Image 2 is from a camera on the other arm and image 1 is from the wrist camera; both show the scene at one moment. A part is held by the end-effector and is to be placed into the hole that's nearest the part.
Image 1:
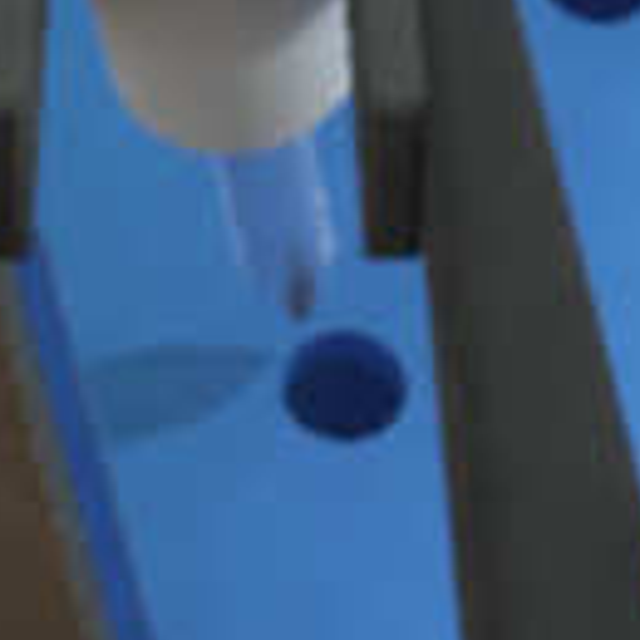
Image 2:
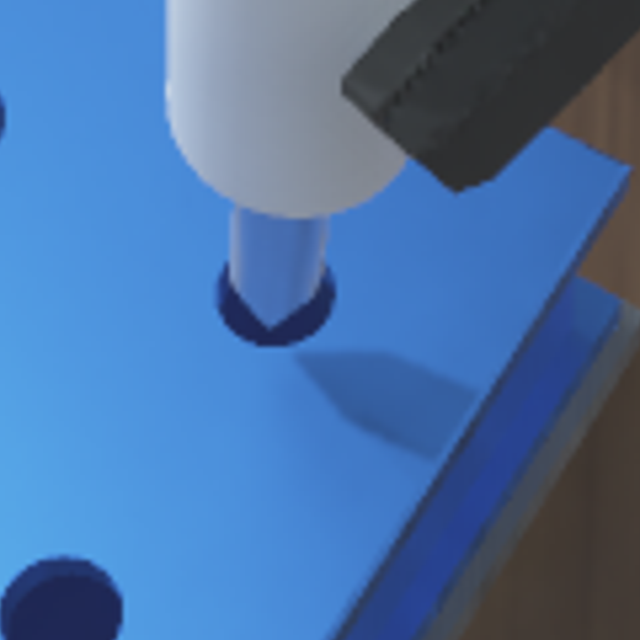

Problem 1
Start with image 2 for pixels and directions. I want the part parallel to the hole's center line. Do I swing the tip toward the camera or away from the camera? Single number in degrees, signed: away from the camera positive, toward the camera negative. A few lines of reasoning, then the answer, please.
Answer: If it were straight, the part would be seen about 26° from end-on
It's seen about 22° from end-on
Its top leans 26 - 22 = 4° toward the camera, so its tip points away from the camera
So: -4
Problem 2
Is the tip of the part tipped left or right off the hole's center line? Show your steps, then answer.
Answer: Tip at (269, 321)
30 mm back along its center line: (295, 98)
If it were straight, that would be at (217, 64)
The difference has a component of 70.0 px right
At about 19.82 px/mm, that's 70.0 / 19.82 = 3.5 mm
Its top leans asin(3.5 / 30) = 7° that way, so its tip points left
So: Left
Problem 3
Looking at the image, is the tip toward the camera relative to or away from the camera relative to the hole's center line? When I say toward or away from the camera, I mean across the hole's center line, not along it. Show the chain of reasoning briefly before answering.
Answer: Image 2: tip at (269, 321), hole at (275, 292)
Image 1: tip at (300, 318), hole at (343, 385)
Let g be the gap along the axis, d the offset away from image 2's camera, and s the offset to the right in image 2
s ≈ -0.7 mm
In image 2 it looks -1.6 mm out along the axis: 0.45 g + 0.89 d = -1.6
In image 1 it looks 3.6 mm out along the axis: 0.5 g - 0.41 d - 0.77 s = 3.6
Solving: g = 3.3 mm, d = -3.5 mm
So: Toward
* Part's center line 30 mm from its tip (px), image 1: (236, 41)
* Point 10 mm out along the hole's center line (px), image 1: (350, 296)
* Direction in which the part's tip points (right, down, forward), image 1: [0.14, 0.57, 0.81]
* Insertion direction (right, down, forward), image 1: [0.00, 0.62, 0.78]
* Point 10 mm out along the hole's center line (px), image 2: (260, 217)
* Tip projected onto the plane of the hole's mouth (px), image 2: (274, 345)
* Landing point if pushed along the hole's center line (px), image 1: (299, 348)
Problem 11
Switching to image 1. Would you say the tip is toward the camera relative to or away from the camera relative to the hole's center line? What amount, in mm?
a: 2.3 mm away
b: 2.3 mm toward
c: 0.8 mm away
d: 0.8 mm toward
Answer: a
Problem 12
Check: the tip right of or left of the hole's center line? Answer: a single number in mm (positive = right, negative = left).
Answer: -2.7
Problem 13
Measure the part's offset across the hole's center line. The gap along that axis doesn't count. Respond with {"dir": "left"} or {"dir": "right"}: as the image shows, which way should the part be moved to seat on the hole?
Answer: {"dir": "right"}
